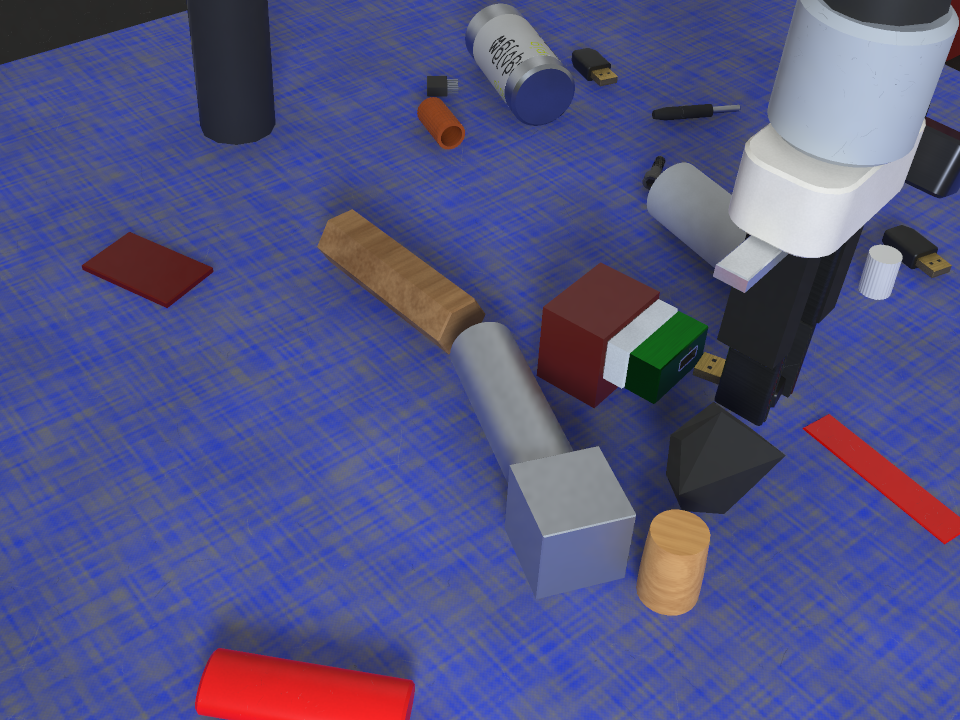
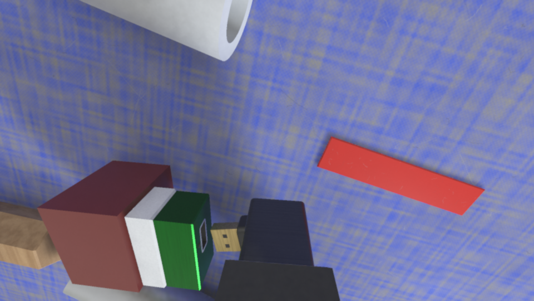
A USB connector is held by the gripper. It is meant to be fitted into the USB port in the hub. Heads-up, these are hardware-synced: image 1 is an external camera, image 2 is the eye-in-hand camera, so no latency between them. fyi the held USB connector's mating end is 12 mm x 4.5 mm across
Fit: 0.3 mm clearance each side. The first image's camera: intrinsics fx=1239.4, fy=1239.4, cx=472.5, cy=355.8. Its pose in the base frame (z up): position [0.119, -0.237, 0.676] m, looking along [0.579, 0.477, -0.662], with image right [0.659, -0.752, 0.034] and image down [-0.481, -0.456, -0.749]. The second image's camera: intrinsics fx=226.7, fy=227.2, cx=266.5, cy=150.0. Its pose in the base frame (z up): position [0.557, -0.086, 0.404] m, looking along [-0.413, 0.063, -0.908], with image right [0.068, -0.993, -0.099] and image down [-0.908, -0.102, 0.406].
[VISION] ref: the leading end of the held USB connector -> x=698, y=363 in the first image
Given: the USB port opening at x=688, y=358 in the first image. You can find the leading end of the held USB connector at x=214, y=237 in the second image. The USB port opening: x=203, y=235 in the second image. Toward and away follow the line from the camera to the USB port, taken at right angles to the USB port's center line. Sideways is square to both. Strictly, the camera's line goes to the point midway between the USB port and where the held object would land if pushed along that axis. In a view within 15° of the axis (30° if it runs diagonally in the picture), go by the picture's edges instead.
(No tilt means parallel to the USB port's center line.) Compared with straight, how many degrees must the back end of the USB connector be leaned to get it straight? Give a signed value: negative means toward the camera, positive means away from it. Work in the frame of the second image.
+8°
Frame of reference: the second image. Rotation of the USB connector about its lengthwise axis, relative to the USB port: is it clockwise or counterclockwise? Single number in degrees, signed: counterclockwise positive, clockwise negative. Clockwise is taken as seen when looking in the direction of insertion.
-1
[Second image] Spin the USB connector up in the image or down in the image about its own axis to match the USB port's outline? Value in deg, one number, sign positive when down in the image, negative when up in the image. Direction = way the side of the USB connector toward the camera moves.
1
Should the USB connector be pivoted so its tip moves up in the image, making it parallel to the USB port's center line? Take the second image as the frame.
Yes
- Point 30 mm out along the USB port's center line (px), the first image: x=750, y=390
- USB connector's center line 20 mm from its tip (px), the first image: x=743, y=379
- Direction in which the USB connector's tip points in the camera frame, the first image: [-0.87, -0.34, 0.35]
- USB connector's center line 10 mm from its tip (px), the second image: x=237, y=236
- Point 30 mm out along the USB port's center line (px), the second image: x=272, y=243
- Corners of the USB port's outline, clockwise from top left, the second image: x=204, y=220, x=206, y=241, x=202, y=250, x=200, y=228
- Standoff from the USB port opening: 5 mm
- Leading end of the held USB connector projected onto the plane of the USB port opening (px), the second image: x=203, y=236
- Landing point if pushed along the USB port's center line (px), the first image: x=688, y=357
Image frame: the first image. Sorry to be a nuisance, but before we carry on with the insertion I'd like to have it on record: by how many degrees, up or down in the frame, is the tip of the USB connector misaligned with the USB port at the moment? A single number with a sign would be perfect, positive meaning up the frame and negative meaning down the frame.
-7°
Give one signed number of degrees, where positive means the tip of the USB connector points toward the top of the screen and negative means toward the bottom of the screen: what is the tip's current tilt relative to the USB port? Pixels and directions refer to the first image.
-7
